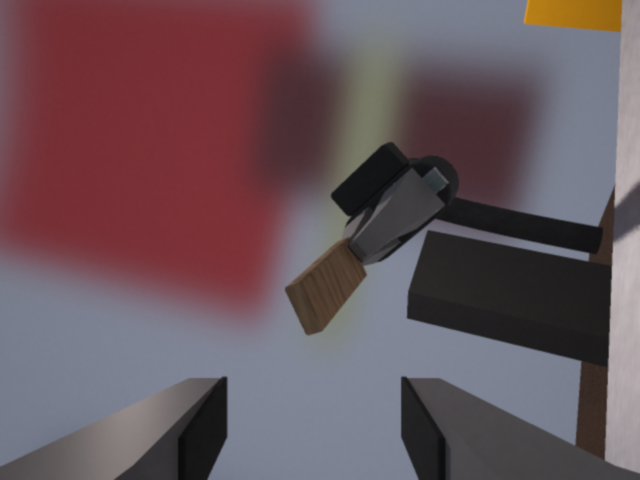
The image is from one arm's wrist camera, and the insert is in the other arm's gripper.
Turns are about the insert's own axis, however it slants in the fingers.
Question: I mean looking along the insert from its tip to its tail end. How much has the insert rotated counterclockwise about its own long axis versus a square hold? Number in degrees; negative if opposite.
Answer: -18

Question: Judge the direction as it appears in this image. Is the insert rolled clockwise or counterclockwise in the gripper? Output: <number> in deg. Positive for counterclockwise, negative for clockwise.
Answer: -18
